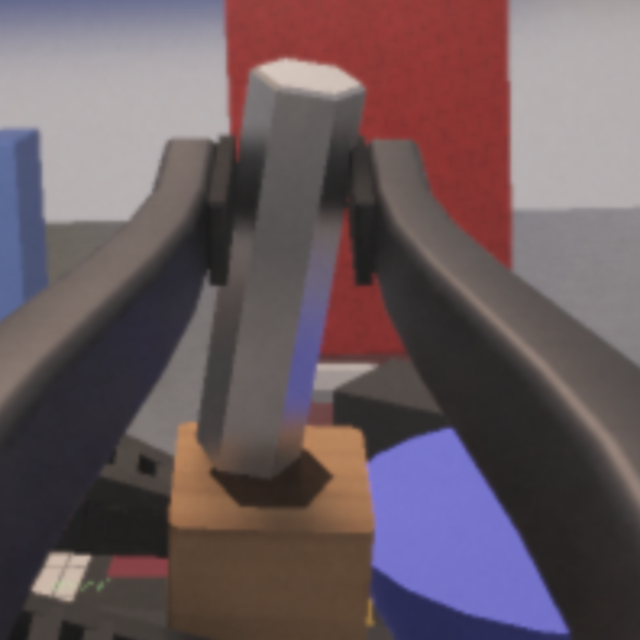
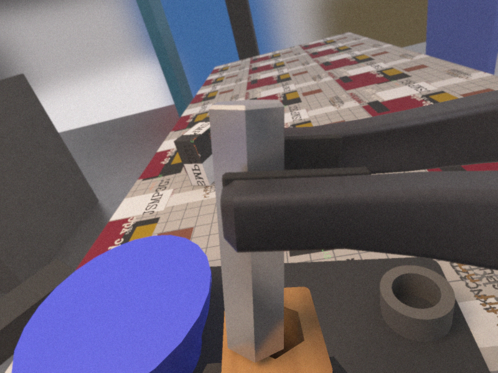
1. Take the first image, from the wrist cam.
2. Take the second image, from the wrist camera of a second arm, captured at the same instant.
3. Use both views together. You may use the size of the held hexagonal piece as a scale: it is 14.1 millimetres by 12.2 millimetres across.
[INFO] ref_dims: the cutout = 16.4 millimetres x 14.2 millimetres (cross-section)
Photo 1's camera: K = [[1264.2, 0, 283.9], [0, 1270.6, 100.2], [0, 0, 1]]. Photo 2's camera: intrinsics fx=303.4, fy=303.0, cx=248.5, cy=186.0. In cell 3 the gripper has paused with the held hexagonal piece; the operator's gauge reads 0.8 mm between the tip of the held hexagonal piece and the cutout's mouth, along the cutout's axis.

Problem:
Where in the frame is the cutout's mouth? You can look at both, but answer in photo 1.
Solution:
(271, 474)

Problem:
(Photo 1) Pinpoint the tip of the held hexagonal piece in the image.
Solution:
(247, 451)

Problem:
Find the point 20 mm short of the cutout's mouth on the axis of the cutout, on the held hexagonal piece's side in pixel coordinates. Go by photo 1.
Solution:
(279, 335)

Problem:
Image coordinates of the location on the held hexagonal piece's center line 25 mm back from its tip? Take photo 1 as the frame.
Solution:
(275, 280)

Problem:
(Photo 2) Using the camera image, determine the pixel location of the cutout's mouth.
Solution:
(271, 327)

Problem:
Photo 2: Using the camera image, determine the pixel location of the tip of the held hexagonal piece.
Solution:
(256, 337)

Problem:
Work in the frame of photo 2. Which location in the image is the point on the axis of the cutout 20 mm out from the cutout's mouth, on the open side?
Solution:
(270, 260)

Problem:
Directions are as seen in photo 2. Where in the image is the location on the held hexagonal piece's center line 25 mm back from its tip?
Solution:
(252, 241)

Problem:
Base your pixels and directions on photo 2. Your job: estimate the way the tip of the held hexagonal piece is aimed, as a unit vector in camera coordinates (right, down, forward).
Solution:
[0.04, 0.94, 0.34]

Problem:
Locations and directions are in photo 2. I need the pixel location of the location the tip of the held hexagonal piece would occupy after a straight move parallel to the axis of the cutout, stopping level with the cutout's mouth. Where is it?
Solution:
(256, 339)

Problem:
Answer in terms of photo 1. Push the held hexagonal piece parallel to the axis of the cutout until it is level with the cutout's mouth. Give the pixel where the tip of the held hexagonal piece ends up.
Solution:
(247, 456)

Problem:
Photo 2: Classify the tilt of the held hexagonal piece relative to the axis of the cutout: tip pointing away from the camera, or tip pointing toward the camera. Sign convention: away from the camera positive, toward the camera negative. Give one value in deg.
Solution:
-5.6

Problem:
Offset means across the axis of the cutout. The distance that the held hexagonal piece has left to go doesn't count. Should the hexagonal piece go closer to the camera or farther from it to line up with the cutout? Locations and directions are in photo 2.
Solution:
Farther

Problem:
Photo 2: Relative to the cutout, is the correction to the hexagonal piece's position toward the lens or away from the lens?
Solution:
Away from the lens

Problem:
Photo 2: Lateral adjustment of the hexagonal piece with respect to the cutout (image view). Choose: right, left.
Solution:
Right

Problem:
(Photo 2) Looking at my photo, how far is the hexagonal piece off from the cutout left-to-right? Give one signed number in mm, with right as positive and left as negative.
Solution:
-3.7 mm

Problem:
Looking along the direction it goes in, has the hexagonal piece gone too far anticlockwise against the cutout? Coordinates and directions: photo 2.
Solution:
No

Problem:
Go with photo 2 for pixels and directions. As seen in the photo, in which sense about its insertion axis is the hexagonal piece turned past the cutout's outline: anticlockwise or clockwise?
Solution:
clockwise
